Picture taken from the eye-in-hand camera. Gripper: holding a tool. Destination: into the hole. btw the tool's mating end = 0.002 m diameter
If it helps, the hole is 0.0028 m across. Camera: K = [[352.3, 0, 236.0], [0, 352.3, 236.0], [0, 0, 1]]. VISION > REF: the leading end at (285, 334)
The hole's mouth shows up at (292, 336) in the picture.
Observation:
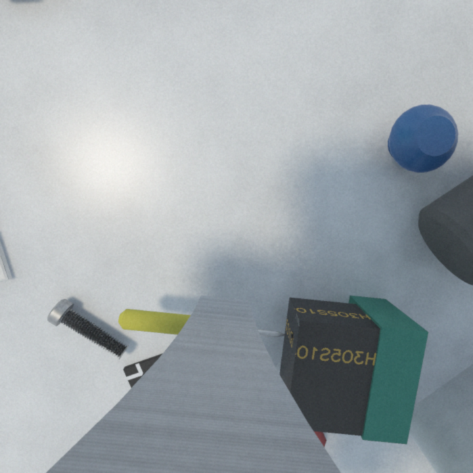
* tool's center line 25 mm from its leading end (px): (205, 326)
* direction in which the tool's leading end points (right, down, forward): [0.99, 0.10, 0.01]
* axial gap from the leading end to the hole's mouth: 2 mm
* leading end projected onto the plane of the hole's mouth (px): (292, 335)
